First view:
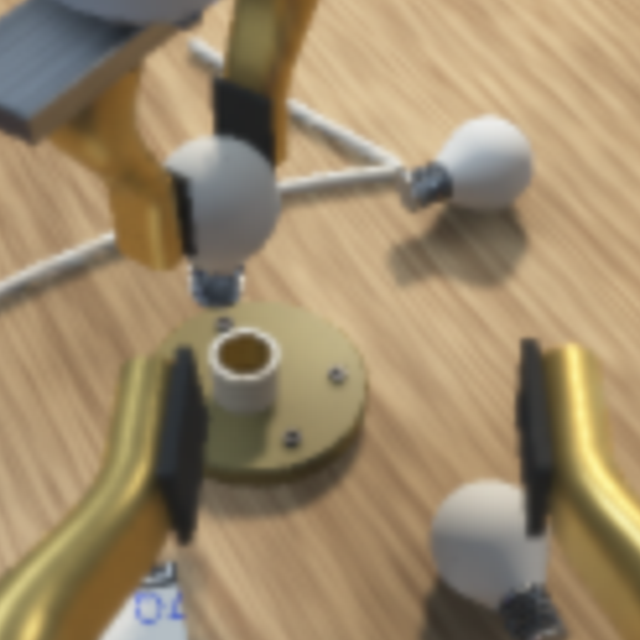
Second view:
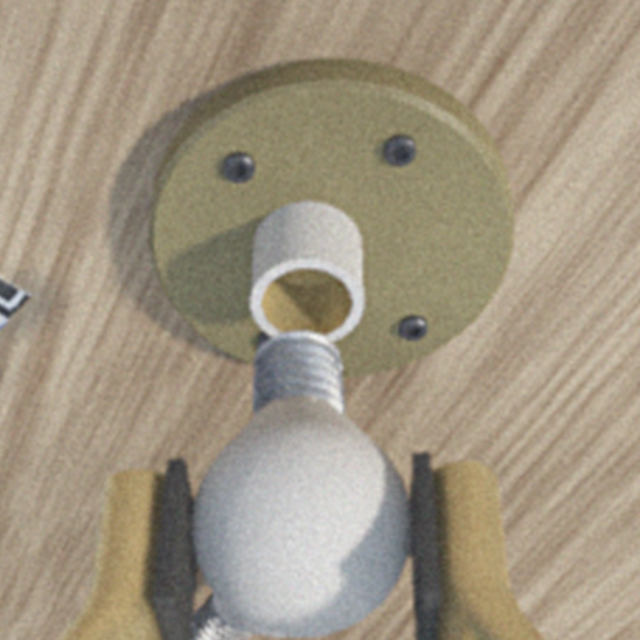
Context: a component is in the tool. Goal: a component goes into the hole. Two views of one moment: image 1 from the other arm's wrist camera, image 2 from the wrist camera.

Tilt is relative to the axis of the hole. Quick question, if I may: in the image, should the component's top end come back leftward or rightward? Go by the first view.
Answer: It should come back 3° leftward.

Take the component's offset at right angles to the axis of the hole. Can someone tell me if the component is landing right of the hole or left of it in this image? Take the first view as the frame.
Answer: It's landing left of it.

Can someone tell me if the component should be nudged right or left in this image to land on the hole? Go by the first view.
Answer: It should be nudged right.

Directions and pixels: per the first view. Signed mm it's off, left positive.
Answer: 6 mm

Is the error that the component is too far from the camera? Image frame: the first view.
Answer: Yes

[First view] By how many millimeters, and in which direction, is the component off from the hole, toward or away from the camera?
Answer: 3 mm away from the camera
